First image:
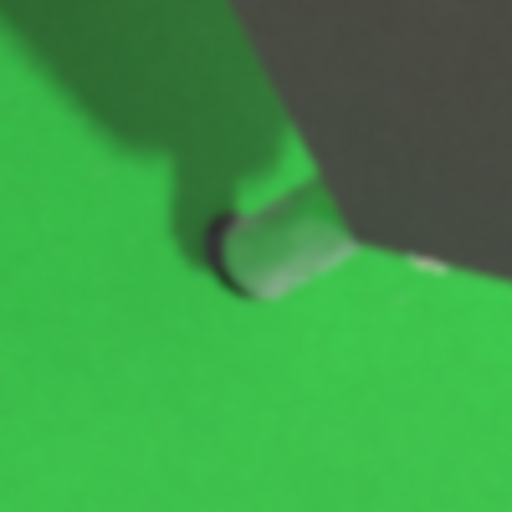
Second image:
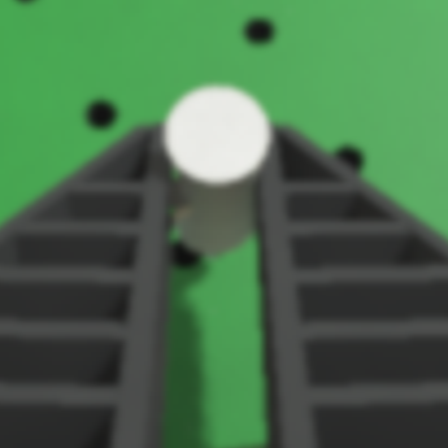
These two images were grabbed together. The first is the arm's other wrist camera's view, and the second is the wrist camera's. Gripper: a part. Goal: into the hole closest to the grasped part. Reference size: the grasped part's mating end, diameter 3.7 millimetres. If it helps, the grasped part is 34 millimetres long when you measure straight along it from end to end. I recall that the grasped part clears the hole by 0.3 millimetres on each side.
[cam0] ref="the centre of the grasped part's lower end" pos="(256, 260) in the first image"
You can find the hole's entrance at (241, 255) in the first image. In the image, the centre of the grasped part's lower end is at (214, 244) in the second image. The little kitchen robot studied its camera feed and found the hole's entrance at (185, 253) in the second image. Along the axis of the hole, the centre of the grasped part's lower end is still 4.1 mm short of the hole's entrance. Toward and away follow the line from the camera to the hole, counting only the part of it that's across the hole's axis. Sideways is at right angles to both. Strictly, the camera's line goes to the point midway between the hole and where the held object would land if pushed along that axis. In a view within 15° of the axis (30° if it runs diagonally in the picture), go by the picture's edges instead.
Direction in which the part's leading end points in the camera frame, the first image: [-0.69, 0.37, 0.62]
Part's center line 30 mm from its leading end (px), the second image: (216, 151)
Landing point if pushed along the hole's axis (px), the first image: (201, 294)
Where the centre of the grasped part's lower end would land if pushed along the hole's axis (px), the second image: (214, 254)

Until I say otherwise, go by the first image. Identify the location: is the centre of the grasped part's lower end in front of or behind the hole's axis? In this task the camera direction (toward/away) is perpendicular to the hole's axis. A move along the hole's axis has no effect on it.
In front

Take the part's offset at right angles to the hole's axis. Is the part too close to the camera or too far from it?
Too close
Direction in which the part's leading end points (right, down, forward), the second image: [-0.01, 0.51, 0.86]

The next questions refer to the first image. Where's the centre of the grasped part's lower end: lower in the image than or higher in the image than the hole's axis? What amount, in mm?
Lower, 0.5 mm

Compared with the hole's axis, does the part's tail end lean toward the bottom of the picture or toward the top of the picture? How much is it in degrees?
0°
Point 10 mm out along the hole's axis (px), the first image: (377, 171)
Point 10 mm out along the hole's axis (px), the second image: (184, 227)
